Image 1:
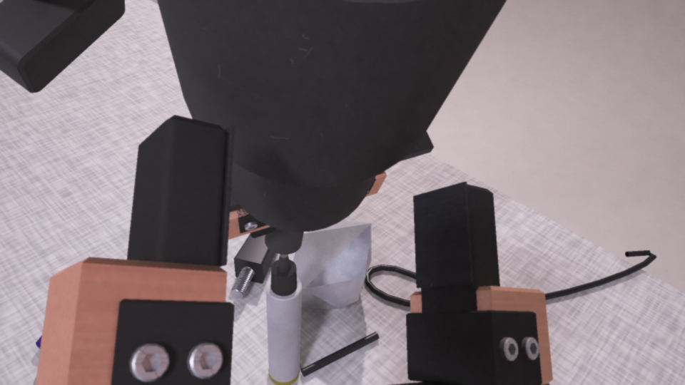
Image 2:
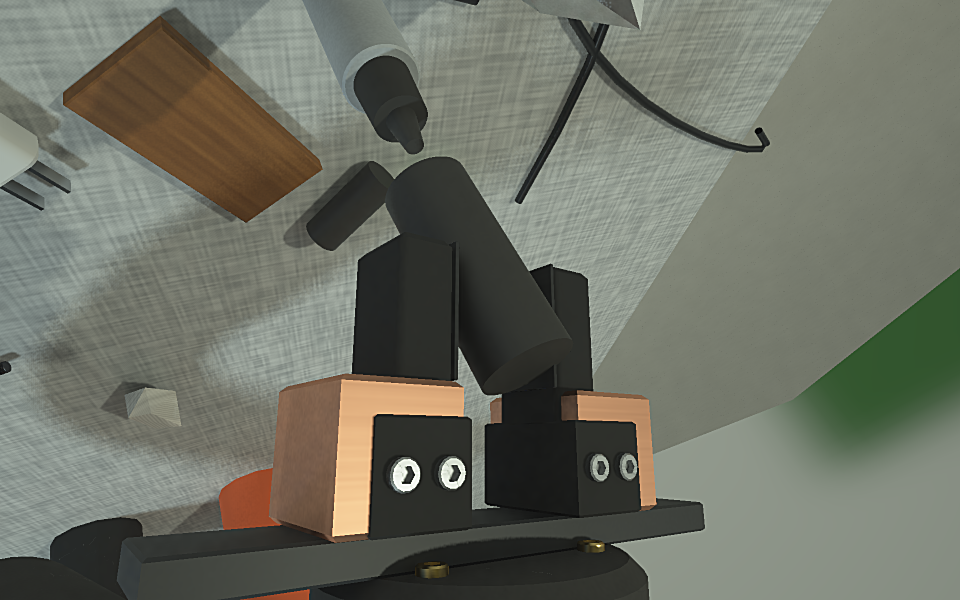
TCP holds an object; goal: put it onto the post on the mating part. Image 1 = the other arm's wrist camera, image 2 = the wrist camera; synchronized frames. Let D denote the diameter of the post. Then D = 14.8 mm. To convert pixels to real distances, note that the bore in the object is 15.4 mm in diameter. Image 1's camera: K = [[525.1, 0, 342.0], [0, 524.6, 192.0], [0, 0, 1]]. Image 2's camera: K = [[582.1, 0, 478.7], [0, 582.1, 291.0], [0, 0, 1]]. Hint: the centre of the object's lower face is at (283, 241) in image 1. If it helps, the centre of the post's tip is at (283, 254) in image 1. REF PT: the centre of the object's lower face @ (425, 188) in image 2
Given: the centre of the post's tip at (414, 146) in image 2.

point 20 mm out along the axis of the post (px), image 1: (283, 227)
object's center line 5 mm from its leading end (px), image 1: (284, 234)
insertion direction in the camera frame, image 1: [-0.07, 0.77, 0.64]
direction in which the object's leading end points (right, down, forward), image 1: [-0.18, 0.77, 0.62]
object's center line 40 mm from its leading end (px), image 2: (512, 339)
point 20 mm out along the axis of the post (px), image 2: (445, 207)
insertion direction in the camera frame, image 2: [-0.38, -0.77, 0.51]
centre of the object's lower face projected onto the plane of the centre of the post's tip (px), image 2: (407, 152)
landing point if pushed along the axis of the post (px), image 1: (283, 257)

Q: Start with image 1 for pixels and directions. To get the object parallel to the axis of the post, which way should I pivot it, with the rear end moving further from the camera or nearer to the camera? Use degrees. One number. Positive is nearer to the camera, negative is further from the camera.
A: 0.4

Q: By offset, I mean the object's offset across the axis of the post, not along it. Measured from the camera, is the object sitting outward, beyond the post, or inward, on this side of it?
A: Inward

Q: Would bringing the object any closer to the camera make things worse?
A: Yes

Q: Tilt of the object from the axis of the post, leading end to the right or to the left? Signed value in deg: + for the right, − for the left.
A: -6.3

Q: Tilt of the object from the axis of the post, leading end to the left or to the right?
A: left
